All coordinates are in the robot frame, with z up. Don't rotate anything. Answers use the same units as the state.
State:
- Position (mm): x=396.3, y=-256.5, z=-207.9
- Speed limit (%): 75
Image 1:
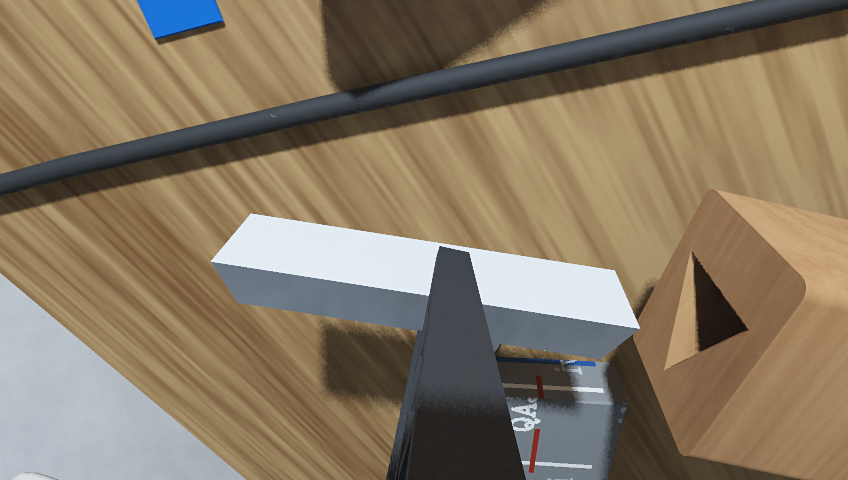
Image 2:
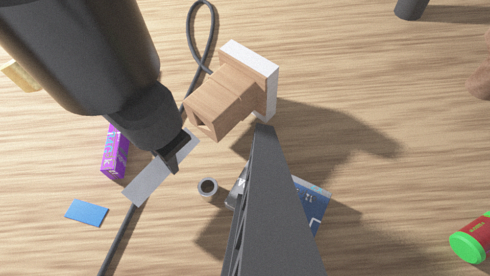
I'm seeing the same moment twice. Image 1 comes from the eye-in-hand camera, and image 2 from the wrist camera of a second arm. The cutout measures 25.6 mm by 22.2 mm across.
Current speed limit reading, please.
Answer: 75%

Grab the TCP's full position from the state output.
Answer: x=396.3, y=-256.5, z=-207.9
